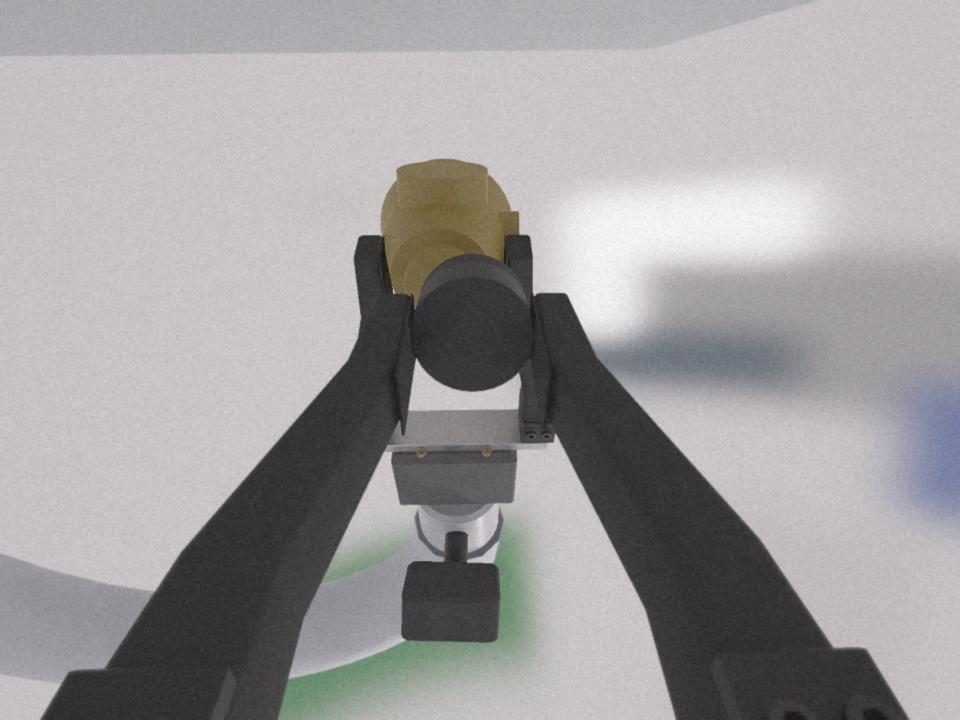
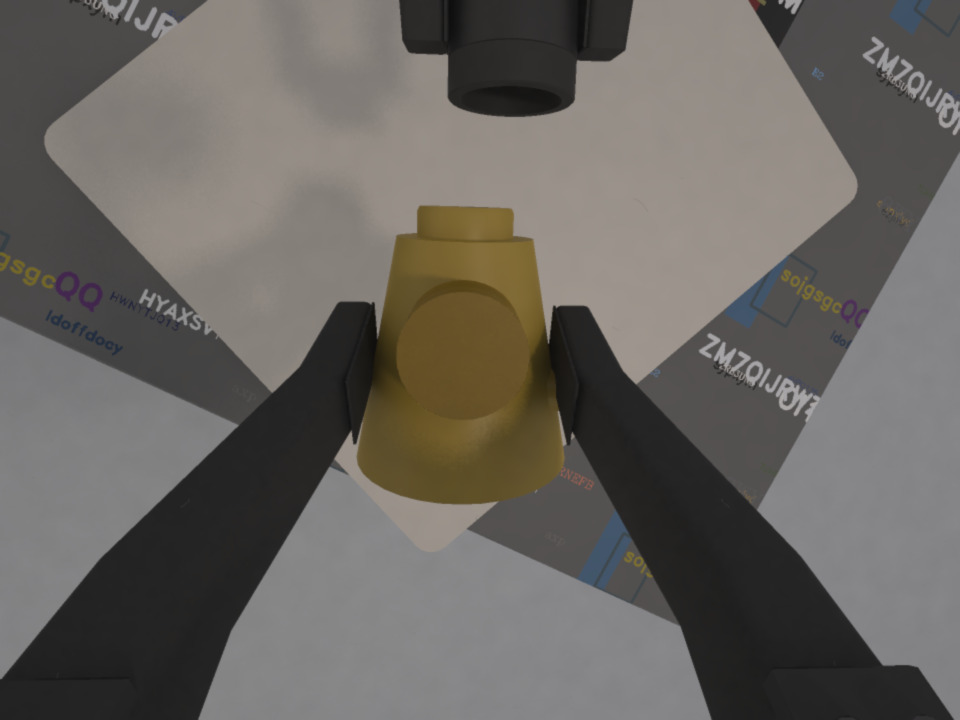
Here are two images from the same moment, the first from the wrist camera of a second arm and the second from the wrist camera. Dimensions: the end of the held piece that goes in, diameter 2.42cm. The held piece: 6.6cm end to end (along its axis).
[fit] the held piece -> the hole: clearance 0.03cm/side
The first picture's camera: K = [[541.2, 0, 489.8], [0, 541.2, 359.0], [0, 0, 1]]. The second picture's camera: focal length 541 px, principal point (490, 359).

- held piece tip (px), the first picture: (440, 285)
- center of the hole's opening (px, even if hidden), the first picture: (472, 306)
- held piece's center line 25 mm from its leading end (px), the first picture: (443, 260)
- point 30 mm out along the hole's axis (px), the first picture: (472, 277)
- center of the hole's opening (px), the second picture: (510, 101)
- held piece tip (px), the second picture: (465, 207)
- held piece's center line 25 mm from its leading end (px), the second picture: (464, 306)
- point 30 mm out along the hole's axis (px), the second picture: (507, 227)
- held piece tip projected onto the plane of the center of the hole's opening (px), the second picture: (467, 98)
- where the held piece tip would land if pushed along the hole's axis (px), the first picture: (435, 311)

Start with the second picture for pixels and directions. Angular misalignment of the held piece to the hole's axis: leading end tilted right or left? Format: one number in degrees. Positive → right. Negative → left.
0

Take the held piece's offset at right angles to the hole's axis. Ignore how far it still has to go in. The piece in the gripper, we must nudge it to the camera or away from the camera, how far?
Away from the camera, 2.0 mm.

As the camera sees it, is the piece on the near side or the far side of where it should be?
the near side

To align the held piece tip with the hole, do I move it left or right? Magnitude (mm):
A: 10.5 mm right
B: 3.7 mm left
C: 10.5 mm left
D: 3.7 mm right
A

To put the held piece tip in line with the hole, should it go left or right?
right

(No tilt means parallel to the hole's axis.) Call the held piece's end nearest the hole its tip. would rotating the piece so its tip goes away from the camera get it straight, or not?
yes
